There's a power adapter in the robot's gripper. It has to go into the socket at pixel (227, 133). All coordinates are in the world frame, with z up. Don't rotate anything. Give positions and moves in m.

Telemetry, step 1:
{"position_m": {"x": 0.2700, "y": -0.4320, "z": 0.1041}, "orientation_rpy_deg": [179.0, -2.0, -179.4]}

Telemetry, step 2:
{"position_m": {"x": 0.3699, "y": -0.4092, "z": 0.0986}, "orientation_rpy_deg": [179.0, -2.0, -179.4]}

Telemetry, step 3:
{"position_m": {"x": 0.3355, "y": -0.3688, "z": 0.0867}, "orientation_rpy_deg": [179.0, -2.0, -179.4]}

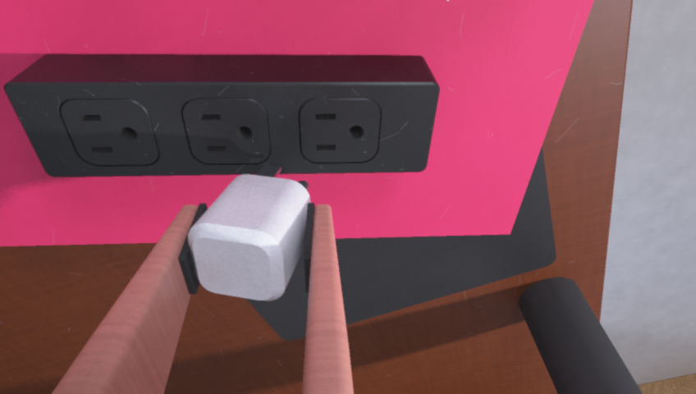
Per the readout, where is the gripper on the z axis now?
0.0867 m

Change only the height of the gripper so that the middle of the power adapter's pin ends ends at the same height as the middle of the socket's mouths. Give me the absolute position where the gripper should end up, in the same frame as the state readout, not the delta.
{"x": 0.3355, "y": -0.3688, "z": 0.0777}
